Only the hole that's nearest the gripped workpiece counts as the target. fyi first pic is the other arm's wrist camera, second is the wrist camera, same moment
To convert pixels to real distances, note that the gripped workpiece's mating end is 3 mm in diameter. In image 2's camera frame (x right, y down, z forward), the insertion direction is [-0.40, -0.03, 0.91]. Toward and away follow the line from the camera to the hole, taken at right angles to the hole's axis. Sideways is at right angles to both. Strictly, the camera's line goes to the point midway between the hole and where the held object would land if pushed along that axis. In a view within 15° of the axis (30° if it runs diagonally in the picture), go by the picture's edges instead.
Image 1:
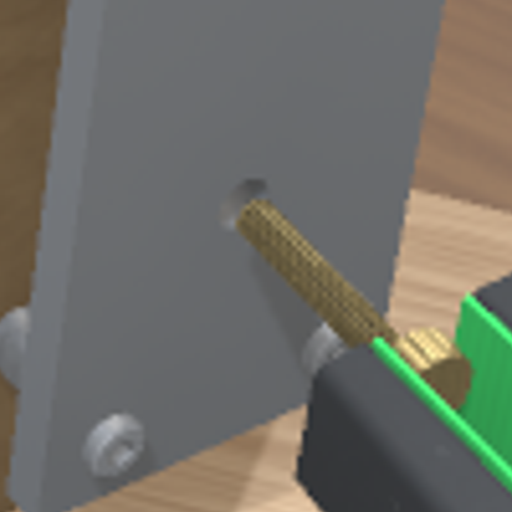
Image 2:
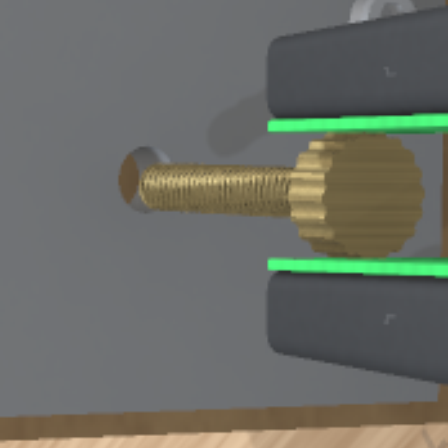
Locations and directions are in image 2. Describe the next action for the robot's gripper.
It's lined up and straight, so push it straight in.
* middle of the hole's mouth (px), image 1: (243, 203)
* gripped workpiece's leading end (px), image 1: (252, 215)
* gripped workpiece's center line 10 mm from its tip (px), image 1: (340, 306)
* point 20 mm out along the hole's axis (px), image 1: (422, 387)
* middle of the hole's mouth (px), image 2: (146, 179)
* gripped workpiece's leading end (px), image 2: (157, 186)
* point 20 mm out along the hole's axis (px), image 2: (361, 187)
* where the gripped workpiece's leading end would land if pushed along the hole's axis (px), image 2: (142, 186)
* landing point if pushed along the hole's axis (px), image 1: (239, 201)
